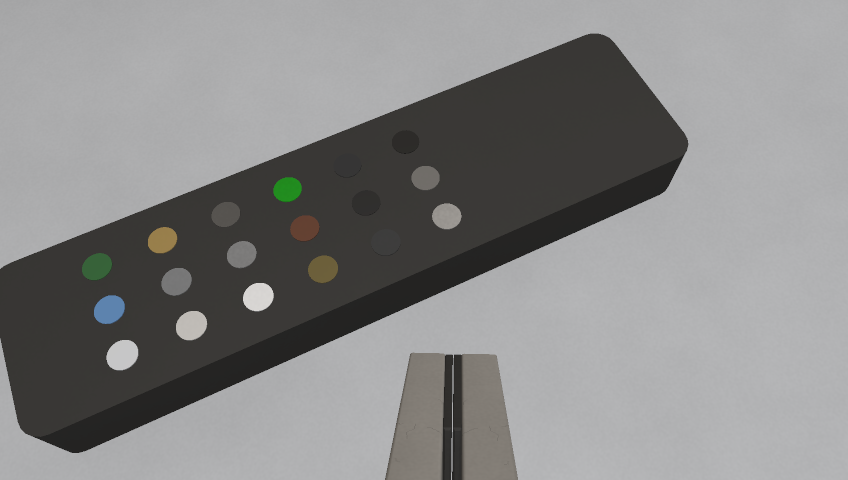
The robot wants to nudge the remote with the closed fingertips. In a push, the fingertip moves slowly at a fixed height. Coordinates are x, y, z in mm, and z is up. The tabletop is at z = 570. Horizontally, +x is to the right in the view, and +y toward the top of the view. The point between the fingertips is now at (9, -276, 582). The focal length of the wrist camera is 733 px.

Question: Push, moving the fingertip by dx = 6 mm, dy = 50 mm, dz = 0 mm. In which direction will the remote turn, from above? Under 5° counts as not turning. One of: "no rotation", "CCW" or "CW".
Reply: CCW
